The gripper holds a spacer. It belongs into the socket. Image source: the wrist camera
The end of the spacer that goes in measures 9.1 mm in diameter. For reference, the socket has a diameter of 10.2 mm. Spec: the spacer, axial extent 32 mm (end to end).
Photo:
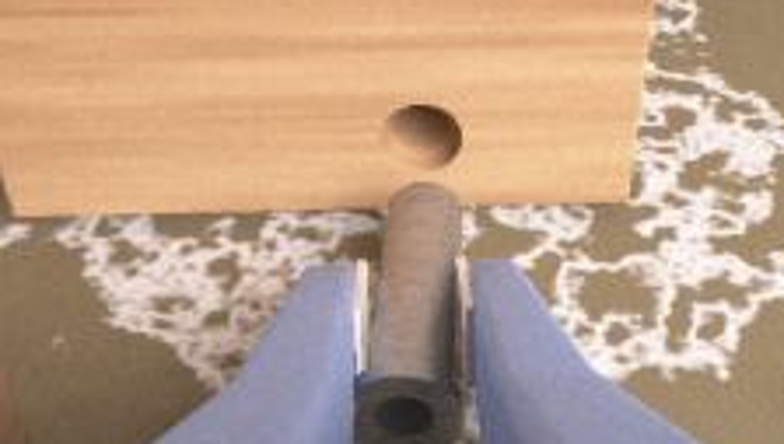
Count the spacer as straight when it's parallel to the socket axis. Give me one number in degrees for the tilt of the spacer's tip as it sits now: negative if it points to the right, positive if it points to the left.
-6°
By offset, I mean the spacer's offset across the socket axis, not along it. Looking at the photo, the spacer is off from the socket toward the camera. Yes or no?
No
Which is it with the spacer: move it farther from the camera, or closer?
Move it closer to the camera, 4 mm.
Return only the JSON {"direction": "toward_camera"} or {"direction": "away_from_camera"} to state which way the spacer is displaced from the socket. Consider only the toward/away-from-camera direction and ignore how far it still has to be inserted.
{"direction": "away_from_camera"}
